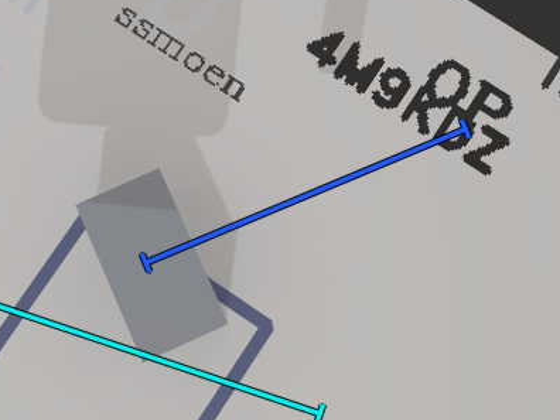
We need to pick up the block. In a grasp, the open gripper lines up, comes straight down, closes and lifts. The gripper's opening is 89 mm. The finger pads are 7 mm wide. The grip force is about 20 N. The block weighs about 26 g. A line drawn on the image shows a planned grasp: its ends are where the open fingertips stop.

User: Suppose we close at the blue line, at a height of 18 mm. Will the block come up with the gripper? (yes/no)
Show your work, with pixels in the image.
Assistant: Open fingertips: (145, 262) and (465, 129)
Way in: a finger hits the block at (98, 258).
Answer: no
